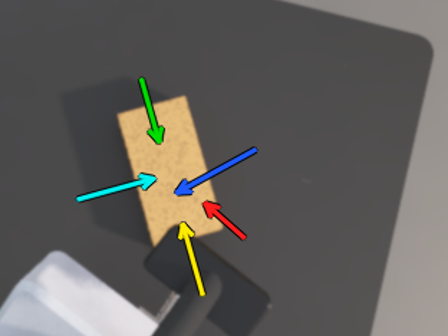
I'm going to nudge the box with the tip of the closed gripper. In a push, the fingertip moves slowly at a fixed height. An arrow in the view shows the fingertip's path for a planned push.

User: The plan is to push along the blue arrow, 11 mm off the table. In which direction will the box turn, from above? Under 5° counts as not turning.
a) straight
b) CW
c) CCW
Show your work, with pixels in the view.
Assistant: The push goes from [254, 150] to [177, 192].
In the view, it goes mostly left.
The center of mass is at [169, 173].
The push's line passes below the center of mass.
Pushing left, below the center of mass, turns it clockwise.
Answer: b
